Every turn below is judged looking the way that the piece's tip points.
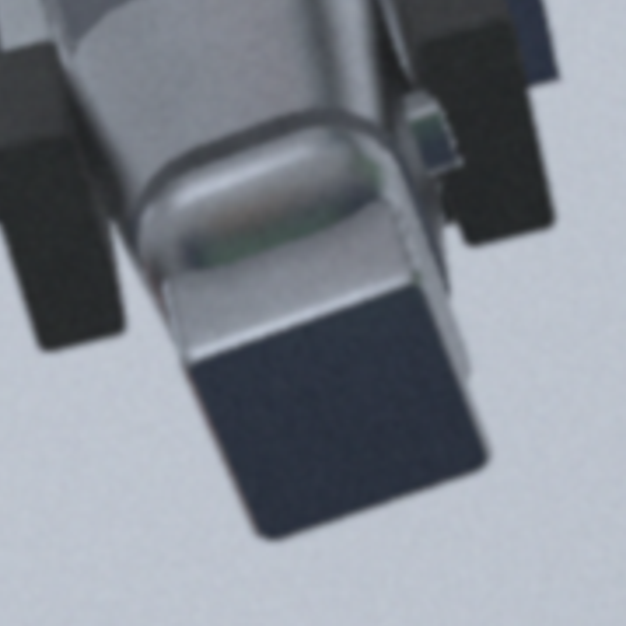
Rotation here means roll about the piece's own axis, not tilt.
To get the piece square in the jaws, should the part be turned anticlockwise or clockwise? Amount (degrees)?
anticlockwise, 6.1 degrees
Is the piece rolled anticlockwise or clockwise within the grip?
clockwise
